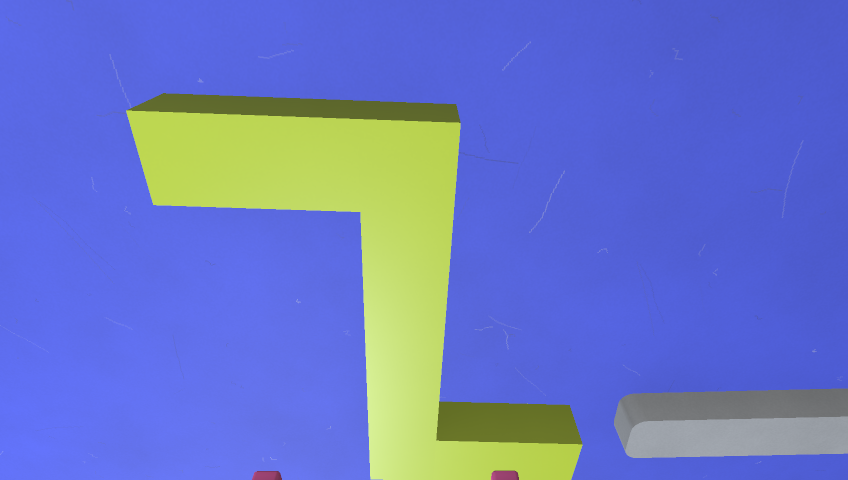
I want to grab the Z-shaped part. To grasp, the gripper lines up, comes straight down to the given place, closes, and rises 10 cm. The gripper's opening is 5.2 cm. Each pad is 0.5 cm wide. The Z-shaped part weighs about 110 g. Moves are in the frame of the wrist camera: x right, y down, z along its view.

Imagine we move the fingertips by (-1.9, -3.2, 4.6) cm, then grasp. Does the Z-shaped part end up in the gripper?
No.
